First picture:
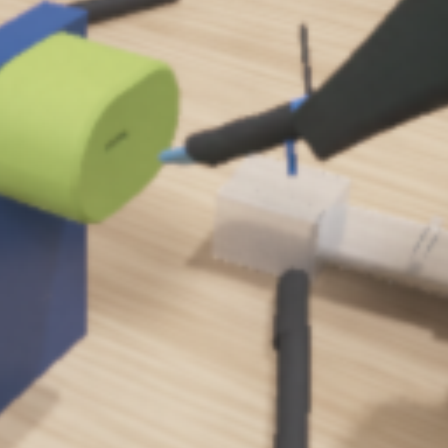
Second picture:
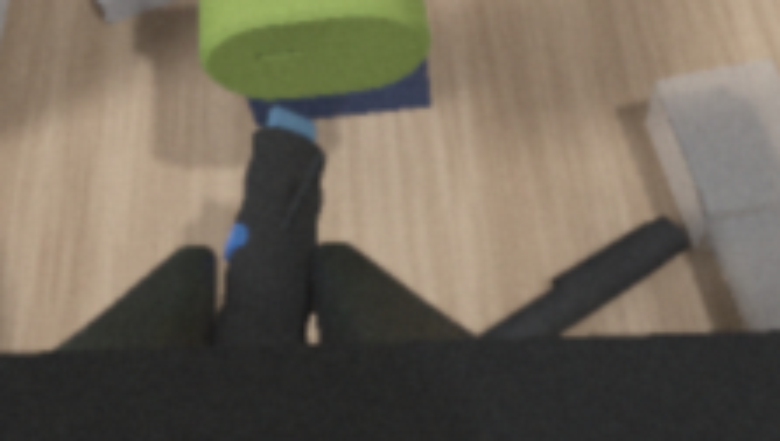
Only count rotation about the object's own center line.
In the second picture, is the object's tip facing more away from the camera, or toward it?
Away
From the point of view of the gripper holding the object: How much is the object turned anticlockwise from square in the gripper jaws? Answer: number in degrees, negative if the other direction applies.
-24
